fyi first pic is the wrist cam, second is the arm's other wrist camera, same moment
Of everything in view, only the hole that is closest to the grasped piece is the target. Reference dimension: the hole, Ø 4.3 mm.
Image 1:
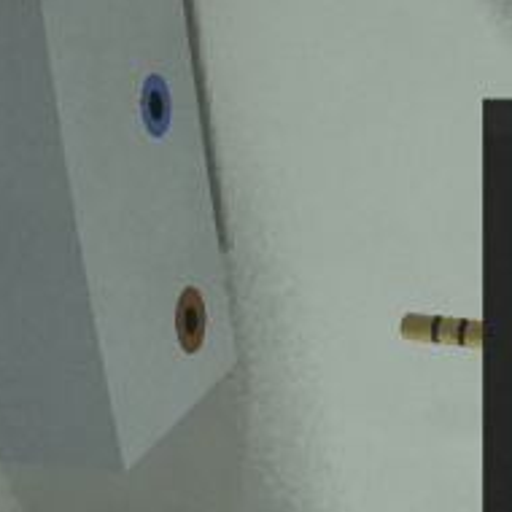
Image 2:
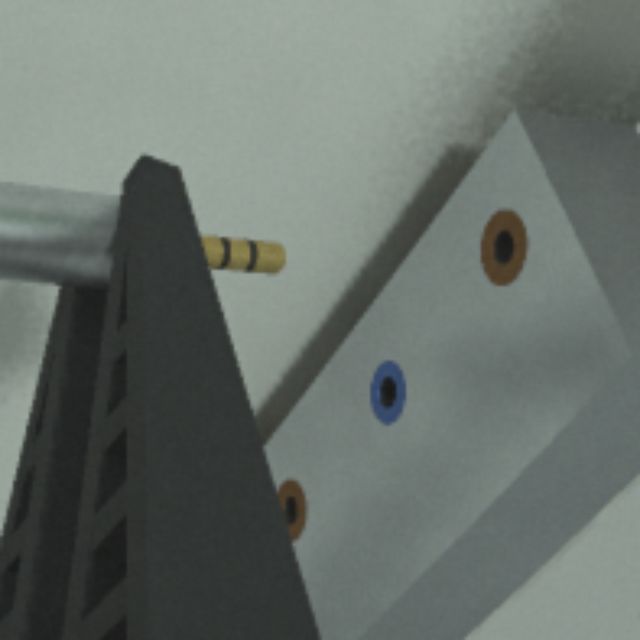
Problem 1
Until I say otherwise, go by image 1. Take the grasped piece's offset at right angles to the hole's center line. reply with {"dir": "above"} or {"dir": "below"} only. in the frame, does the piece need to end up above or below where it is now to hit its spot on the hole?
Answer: {"dir": "above"}

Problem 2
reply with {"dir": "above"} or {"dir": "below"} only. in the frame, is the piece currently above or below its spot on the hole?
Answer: {"dir": "below"}

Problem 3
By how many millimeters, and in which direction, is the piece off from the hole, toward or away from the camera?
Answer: 3.6 mm toward the camera

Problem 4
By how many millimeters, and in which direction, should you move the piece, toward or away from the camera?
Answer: 3.6 mm away from the camera

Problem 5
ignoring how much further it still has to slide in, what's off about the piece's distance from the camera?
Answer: it's too close

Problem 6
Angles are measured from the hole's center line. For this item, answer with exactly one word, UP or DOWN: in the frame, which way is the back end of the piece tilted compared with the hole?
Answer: DOWN

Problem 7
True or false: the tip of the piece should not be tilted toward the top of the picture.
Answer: True
